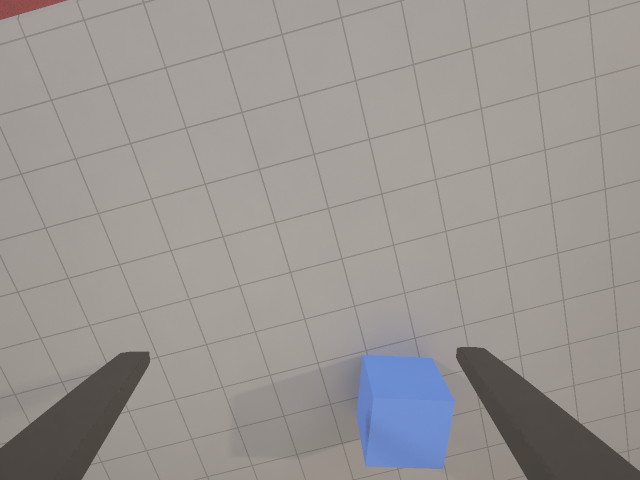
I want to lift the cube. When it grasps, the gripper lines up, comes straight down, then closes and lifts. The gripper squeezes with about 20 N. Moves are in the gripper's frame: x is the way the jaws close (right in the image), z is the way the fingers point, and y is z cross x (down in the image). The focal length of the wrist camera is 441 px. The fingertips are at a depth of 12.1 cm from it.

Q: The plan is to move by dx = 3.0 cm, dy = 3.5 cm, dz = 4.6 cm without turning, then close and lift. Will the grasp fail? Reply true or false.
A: true
